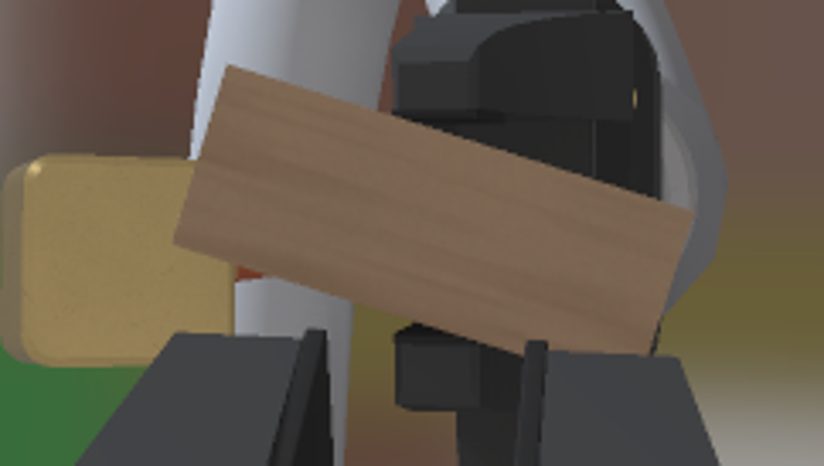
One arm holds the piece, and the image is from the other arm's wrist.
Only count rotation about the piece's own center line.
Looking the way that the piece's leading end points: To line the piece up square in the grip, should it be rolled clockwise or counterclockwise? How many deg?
18° clockwise

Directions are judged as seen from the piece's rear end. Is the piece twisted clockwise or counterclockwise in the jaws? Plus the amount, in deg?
18° counterclockwise

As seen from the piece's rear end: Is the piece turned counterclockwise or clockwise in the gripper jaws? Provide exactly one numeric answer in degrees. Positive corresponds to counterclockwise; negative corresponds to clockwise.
18
